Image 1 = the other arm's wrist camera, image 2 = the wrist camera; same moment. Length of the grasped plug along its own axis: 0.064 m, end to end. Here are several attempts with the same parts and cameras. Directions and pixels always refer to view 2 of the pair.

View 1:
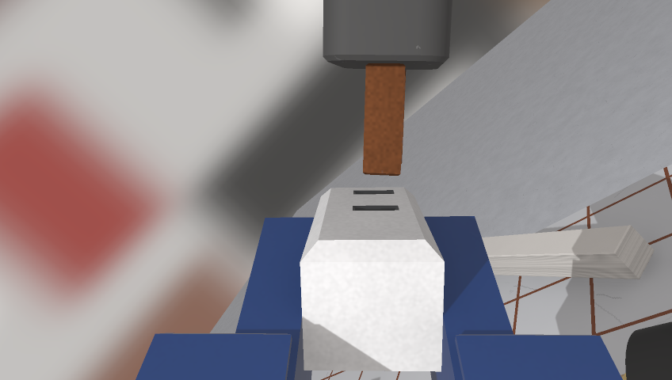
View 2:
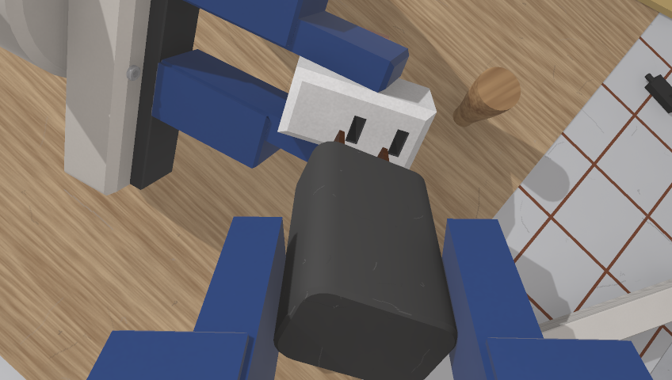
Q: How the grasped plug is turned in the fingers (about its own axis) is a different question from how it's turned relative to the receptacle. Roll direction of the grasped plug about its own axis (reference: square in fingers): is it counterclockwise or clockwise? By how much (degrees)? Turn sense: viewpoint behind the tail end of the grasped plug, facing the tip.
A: Clockwise, 24.8°

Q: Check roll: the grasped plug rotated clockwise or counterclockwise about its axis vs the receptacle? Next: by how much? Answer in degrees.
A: Clockwise, 5.8°

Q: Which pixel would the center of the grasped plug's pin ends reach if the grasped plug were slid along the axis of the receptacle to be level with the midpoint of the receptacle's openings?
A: (358, 136)

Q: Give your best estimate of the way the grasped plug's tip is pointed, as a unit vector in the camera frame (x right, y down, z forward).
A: [0.02, -0.59, 0.81]

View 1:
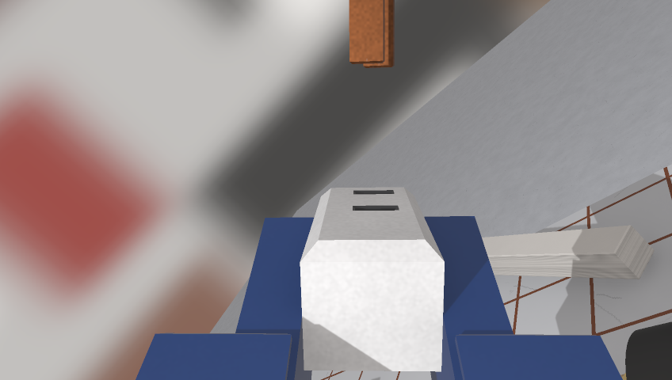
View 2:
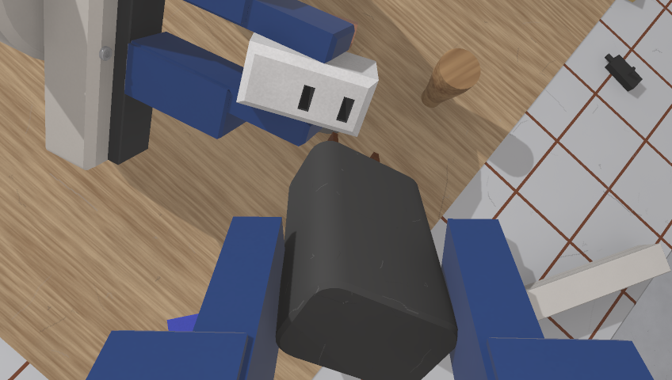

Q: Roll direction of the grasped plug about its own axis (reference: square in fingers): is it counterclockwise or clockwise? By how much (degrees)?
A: Clockwise, 30.4°

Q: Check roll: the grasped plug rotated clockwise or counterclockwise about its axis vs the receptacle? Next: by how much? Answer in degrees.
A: Clockwise, 12.2°

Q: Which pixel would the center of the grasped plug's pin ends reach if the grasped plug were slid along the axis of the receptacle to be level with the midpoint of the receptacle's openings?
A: (349, 111)

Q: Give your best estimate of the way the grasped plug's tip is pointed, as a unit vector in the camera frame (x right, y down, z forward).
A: [-0.03, -0.57, 0.82]

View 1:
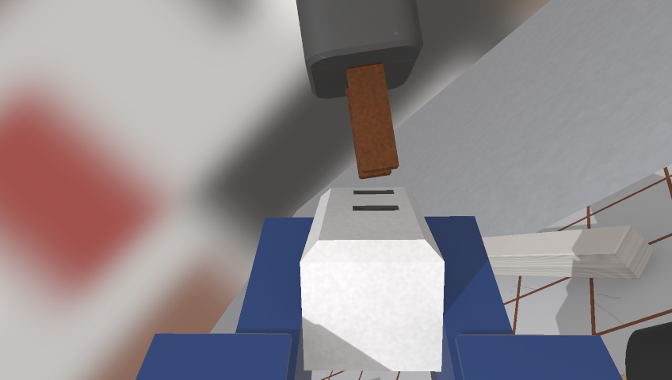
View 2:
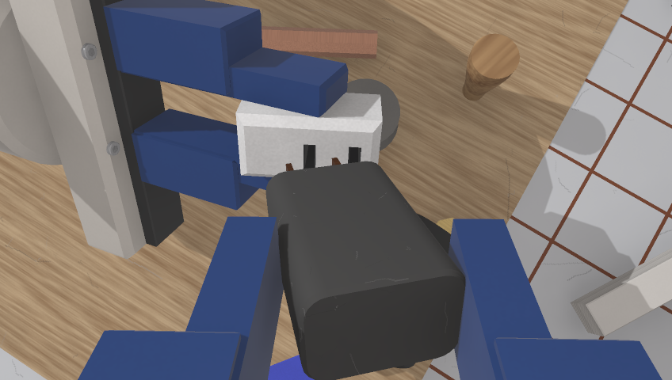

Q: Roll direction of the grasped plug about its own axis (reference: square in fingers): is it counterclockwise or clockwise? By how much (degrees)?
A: Counterclockwise, 1.0°

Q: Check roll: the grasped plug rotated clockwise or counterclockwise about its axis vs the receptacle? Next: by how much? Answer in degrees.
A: Counterclockwise, 3.3°

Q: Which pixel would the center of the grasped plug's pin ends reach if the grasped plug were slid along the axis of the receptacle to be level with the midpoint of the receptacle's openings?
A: (313, 159)

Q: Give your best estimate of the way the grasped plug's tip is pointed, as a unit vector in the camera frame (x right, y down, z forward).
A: [-0.23, -0.45, 0.86]

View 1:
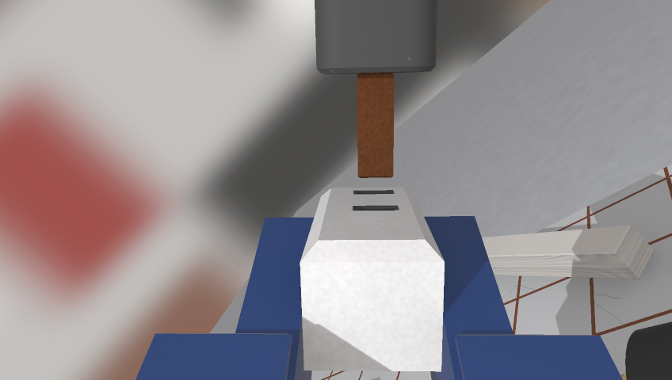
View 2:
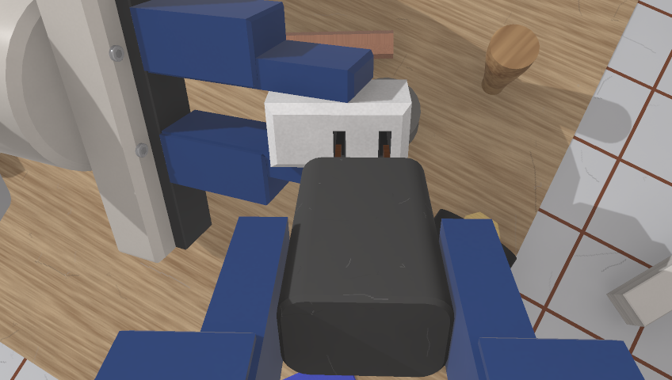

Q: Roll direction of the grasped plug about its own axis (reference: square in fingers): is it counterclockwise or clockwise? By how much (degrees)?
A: 0.0°

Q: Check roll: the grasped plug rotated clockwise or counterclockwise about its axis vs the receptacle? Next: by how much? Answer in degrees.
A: 0.0°

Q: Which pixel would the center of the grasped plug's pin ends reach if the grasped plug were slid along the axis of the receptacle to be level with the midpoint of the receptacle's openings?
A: (362, 144)

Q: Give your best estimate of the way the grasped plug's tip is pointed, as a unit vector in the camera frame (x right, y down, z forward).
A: [0.04, -0.55, 0.84]

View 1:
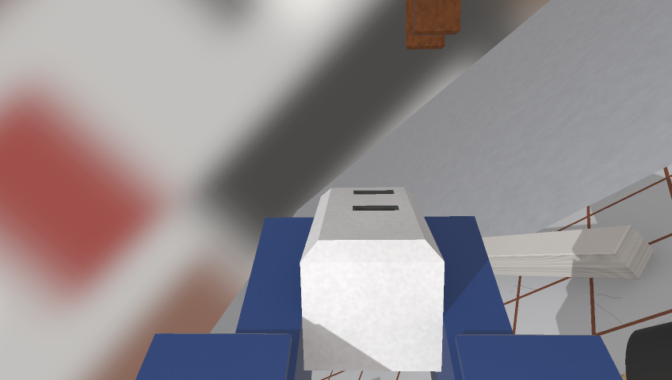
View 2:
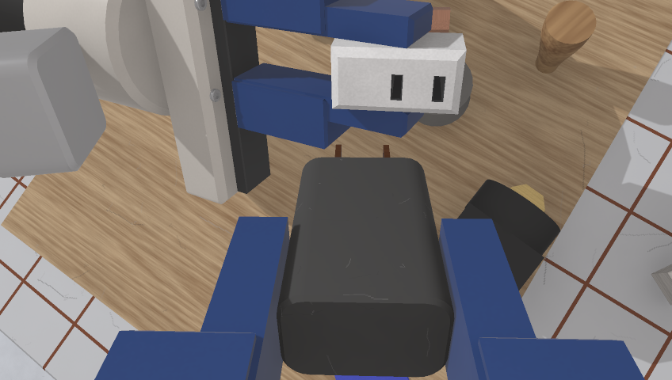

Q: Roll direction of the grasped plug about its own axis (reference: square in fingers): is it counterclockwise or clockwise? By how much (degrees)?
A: 0.0°

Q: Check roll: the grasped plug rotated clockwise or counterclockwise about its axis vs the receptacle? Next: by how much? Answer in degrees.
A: 0.0°

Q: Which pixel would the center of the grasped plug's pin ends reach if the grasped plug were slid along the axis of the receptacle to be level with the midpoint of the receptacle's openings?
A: (370, 111)

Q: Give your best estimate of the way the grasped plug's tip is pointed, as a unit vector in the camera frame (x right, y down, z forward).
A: [0.04, -0.55, 0.84]
